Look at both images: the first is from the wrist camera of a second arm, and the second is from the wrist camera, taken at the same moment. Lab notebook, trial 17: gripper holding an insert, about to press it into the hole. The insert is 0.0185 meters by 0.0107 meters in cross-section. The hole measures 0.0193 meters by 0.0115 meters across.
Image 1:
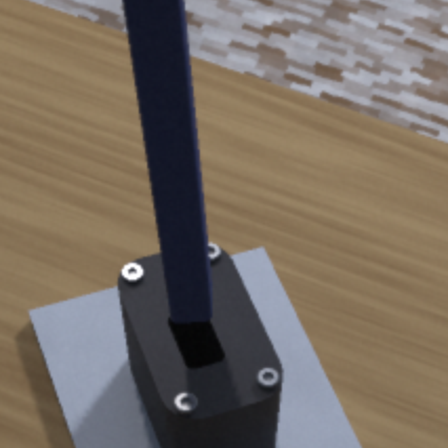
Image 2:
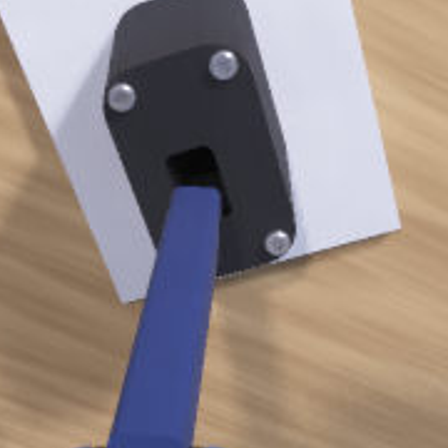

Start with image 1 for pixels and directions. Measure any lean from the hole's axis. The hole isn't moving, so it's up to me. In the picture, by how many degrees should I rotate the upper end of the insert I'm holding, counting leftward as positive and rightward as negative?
-3°
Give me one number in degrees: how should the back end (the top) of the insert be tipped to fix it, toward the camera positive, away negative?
+9°
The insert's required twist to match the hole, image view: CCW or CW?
CCW
